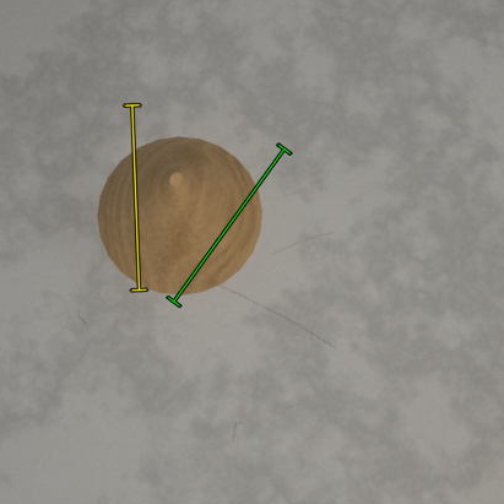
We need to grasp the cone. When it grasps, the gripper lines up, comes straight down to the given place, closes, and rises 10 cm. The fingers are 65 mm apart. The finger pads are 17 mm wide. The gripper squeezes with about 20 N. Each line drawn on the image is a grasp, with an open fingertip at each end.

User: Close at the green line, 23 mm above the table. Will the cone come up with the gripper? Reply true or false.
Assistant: false
